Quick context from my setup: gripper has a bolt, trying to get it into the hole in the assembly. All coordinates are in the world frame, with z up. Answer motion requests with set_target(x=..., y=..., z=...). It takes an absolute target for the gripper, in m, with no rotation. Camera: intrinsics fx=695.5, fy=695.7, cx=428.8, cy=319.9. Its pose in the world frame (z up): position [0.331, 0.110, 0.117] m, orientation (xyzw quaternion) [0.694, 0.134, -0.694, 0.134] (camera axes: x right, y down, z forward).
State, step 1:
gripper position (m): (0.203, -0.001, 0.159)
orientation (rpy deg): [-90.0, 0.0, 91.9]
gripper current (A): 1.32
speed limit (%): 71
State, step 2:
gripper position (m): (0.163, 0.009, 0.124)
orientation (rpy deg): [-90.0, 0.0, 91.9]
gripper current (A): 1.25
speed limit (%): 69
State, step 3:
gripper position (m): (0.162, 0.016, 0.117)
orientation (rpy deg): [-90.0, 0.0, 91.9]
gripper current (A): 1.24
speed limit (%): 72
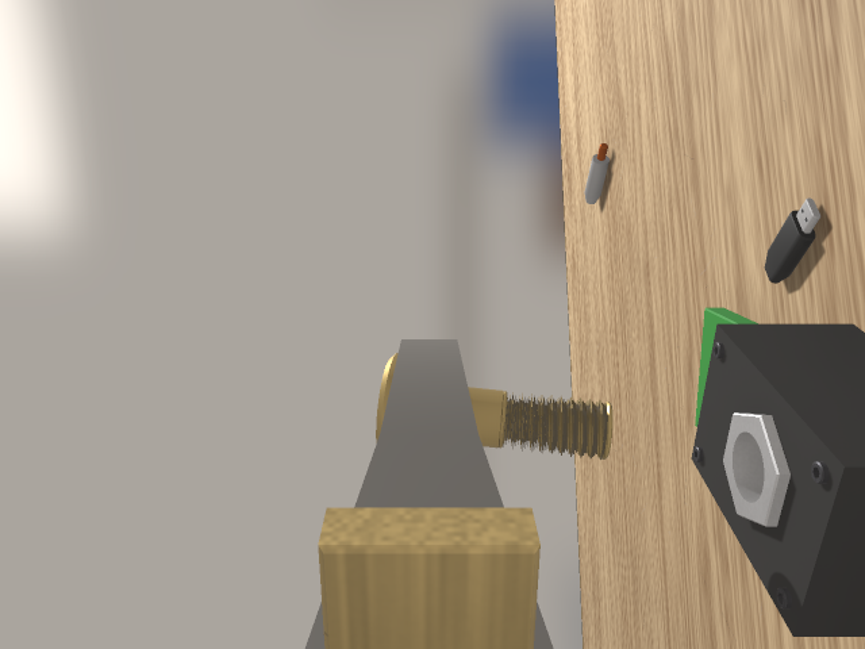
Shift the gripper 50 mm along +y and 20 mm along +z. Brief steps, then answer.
Now at (0.162, 0.016, 0.117)
Move by (0.000, 0.050, 0.020)
x: 0.162 + 0.000 = 0.162
y: 0.016 + 0.050 = 0.066
z: 0.117 + 0.020 = 0.137
Final answer: set_target(x=0.162, y=0.066, z=0.137)
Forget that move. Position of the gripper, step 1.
(0.203, -0.001, 0.159)
